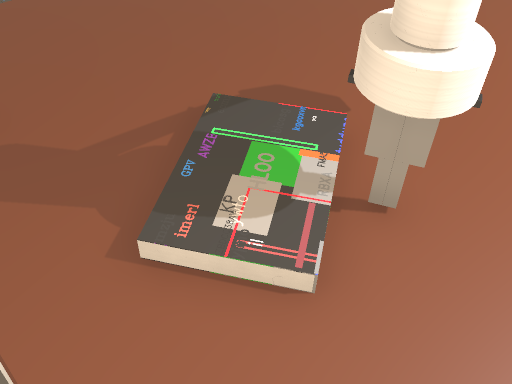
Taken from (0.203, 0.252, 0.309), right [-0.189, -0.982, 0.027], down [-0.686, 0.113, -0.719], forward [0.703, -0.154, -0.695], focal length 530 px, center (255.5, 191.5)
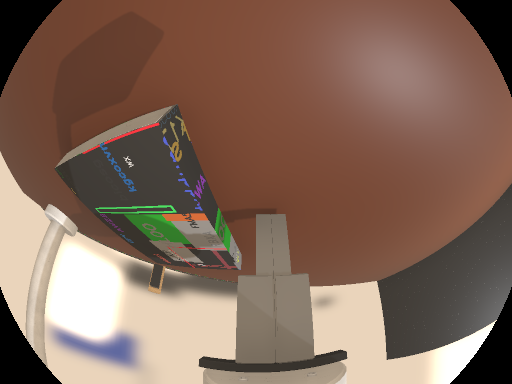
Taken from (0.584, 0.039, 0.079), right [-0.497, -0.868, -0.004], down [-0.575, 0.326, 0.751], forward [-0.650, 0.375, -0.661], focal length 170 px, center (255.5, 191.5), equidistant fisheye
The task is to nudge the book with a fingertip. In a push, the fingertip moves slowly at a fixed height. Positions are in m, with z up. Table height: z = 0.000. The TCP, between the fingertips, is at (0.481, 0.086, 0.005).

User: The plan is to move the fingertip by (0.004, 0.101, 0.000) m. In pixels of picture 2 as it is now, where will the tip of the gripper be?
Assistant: (183, 238)

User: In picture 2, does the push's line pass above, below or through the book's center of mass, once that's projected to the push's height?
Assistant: Below it

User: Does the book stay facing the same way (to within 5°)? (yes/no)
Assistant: no

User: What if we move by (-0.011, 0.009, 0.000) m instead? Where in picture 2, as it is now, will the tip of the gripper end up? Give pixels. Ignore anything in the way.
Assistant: (266, 225)

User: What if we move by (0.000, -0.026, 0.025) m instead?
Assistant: (306, 236)
